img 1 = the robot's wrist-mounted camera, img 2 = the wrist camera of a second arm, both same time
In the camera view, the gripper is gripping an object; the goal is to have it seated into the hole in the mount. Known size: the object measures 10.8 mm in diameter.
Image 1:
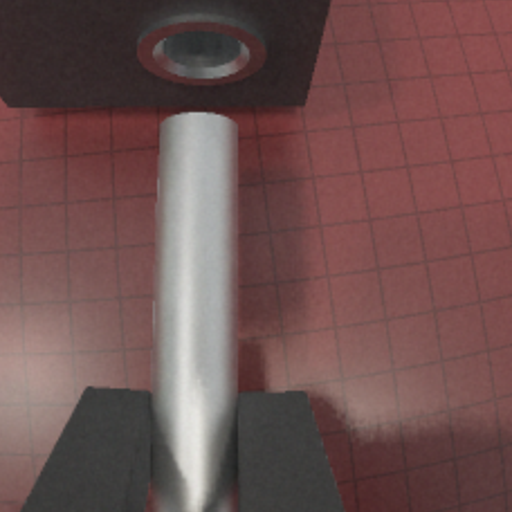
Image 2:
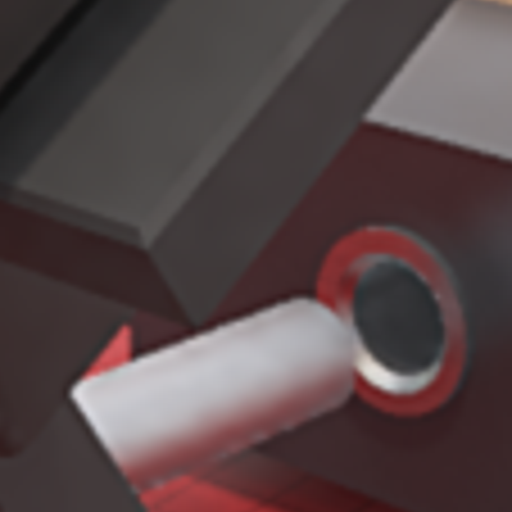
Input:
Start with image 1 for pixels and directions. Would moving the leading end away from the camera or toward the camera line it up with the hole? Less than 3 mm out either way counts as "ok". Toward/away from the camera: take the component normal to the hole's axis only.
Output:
ok
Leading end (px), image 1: [199, 128]
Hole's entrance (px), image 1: [201, 56]
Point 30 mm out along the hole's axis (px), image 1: [196, 263]
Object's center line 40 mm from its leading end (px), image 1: [194, 429]
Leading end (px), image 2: [312, 354]
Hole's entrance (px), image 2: [389, 323]
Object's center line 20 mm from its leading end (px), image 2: [161, 417]
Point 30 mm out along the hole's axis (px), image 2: [172, 413]
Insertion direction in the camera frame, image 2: [0.61, -0.33, 0.72]
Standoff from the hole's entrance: 11 mm
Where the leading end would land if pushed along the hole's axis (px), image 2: [389, 323]
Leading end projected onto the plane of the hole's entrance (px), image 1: [201, 56]
